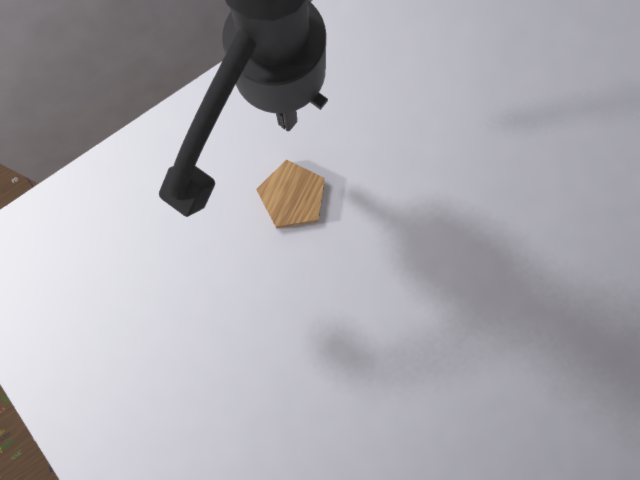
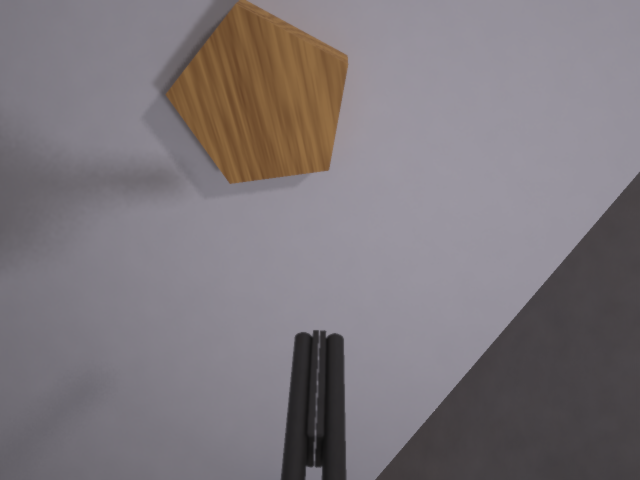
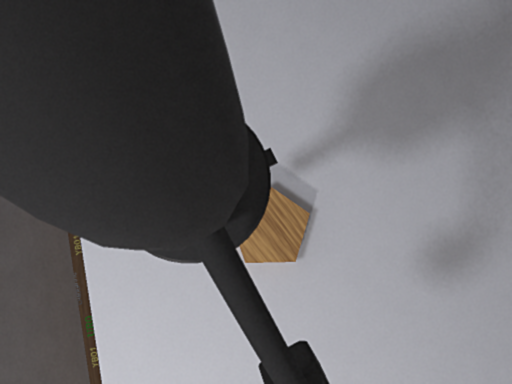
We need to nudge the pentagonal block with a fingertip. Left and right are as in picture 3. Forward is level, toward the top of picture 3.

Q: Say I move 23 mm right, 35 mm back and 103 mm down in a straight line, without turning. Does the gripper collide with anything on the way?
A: Yes.
